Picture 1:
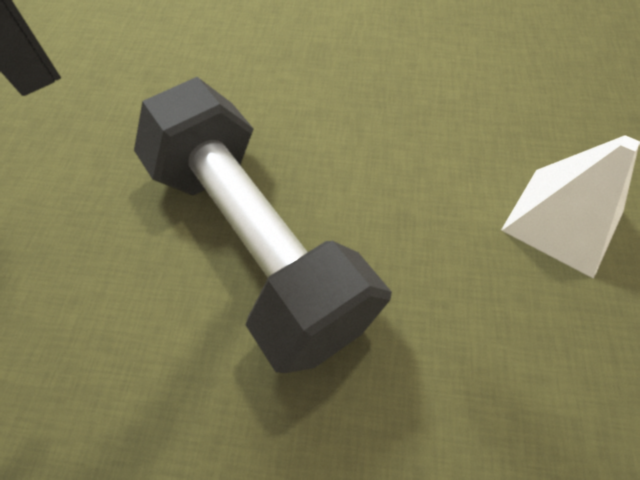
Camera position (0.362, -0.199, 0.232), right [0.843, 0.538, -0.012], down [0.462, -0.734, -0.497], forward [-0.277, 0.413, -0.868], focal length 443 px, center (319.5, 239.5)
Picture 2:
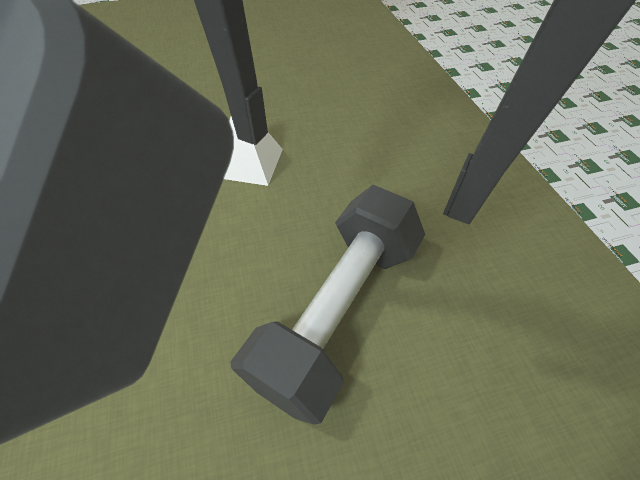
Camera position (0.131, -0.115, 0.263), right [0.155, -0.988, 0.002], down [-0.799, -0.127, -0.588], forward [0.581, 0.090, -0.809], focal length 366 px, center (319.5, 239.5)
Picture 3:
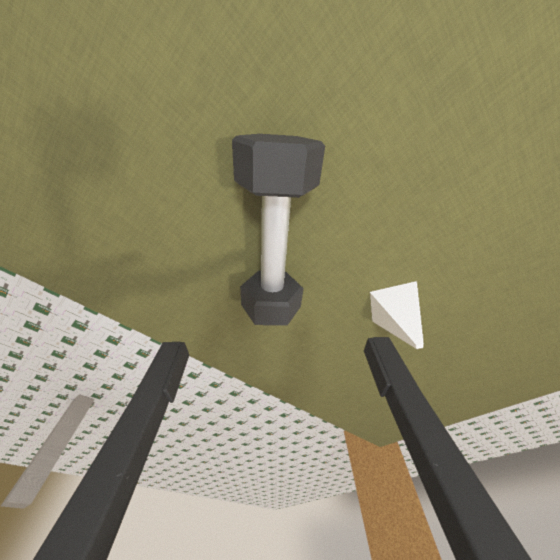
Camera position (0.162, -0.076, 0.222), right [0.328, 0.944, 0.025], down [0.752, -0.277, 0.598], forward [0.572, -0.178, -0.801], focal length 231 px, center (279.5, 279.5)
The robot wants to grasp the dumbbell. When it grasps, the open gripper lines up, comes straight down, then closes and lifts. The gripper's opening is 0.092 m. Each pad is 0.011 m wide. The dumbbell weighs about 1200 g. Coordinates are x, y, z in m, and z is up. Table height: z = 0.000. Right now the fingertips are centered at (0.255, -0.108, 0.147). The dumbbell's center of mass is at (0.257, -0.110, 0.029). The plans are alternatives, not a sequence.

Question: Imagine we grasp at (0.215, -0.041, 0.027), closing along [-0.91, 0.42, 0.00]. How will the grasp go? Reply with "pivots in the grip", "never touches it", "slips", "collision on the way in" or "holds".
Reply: never touches it

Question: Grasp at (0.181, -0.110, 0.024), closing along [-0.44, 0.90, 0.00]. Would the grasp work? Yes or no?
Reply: No

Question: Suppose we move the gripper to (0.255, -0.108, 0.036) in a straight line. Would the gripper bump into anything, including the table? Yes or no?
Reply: No

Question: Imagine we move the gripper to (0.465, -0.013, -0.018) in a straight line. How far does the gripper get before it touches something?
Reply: About 0.162 m

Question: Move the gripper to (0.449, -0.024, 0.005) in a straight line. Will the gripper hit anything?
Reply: Yes.
